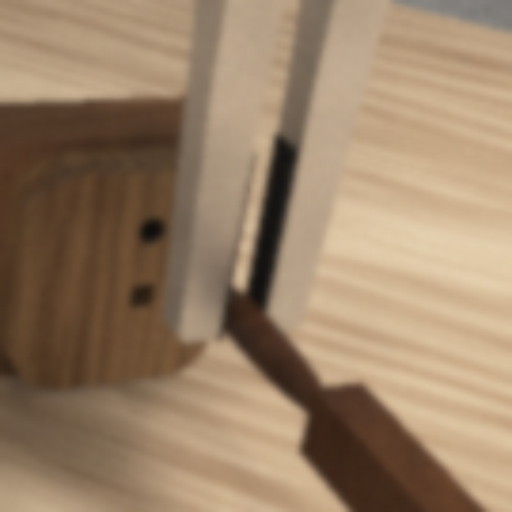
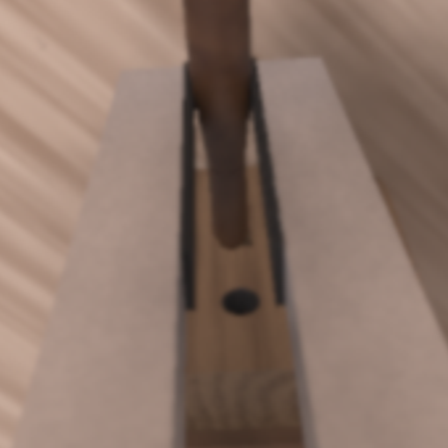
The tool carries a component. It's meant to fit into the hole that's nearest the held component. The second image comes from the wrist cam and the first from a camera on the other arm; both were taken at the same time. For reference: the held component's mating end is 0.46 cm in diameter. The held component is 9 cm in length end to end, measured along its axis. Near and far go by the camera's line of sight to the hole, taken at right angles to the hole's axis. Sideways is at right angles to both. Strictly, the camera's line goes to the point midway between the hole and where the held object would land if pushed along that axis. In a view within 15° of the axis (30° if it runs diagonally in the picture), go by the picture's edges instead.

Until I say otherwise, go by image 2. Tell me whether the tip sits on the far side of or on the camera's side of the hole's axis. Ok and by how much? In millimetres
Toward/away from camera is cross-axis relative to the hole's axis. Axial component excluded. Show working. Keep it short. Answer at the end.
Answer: Image 2: tip at [231, 243], hole at [240, 301]
Image 1: tip at [181, 252], hole at [152, 231]
Let g be the gap along the axis, d the offset away from image 2's camera, and s the offset to the right in image 2
s ≈ -0.7 mm
In image 2 it looks 6.9 mm out along the axis: 0.73 g + 0.68 d = 6.9
In image 1 it looks 1.2 mm across the axis (right is positive): -0.7 d - 0.71 s = 1.2
Solving: g = 10.4 mm, d = -1.0 mm
Final answer: 1.0 mm to the camera's side

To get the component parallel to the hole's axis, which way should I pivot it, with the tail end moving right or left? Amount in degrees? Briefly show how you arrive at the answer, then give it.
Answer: Tip at [231, 243]
30 mm back along its center line: [217, 17]
If it were straight, that would be at [217, 18]
The difference has a component of 0.0 px left
At about 9.45 px/mm, that's 0.0 / 9.45 = 0.0 mm
Its tail end leans asin(0.0 / 30) = 0° that way
Final answer: 0 deg

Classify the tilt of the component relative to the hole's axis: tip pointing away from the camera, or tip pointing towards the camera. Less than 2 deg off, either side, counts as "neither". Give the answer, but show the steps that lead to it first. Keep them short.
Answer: If it were straight, the component would be seen about 51° from end-on
It's seen about 52° from end-on
Its tail end leans 52 - 51 = 1° away from the camera, so its tip points towards the camera
Final answer: neither

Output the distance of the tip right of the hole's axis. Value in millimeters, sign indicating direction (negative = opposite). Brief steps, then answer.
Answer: Tip at [231, 243], hole at [240, 301]
Gap along the axis ≈ 10.4 mm
Pushed straight in, it lands at [235, 307]
Its miss has a component of 5.4 px left
Scale that way ≈ 7.76 px/mm
Offset = 5.4 / 7.76 = 0.7 mm
Final answer: -0.7

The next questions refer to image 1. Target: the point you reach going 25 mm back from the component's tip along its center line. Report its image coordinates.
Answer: [247, 325]

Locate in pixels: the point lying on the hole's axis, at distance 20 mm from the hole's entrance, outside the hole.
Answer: [201, 284]

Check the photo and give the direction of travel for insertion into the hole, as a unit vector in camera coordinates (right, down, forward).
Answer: [-0.37, -0.47, 0.80]

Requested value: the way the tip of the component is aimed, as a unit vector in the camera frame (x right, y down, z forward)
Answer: [-0.37, -0.48, 0.80]

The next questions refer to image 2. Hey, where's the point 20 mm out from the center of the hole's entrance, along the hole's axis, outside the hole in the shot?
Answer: [233, 173]

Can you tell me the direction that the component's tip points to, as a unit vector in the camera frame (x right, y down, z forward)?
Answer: [0.08, 0.89, 0.45]

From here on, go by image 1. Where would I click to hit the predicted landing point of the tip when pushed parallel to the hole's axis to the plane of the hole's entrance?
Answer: [156, 225]

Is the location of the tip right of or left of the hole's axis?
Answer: right
